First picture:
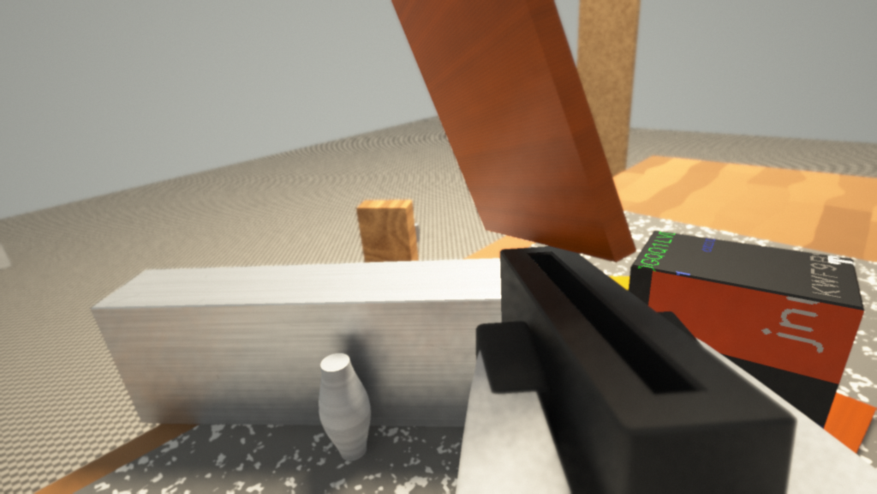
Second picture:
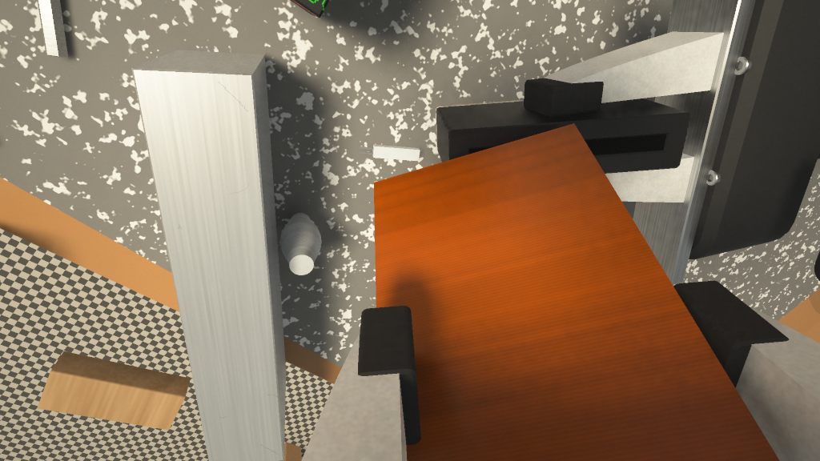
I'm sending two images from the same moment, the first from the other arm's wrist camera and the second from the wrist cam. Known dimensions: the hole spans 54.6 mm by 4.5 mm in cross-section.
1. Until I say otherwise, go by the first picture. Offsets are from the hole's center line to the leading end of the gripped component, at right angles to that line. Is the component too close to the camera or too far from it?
Too far
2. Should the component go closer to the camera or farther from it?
Closer
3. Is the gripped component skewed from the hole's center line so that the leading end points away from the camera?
Yes
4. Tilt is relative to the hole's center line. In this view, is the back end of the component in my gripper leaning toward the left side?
Yes
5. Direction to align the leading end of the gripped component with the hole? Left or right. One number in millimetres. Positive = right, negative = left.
7.3
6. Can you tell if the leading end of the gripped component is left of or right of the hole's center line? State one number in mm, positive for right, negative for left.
-7.3
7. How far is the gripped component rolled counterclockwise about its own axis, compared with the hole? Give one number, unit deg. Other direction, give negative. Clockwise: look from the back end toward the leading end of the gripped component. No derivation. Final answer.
15
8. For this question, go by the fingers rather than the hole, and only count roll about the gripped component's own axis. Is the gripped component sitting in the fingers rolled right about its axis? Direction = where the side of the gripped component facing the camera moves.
Yes
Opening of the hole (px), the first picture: [583, 296]
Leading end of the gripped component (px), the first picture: [541, 238]
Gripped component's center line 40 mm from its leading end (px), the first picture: [469, 50]
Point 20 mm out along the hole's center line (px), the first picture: [586, 164]
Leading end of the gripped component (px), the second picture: [471, 159]
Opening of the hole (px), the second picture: [568, 150]
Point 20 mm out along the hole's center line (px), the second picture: [600, 173]
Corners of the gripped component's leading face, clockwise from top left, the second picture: [373, 181], [573, 122], [574, 135], [378, 192]
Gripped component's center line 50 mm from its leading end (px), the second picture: [516, 320]
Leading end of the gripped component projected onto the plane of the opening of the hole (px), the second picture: [469, 156]
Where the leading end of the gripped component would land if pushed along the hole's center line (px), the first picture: [541, 252]
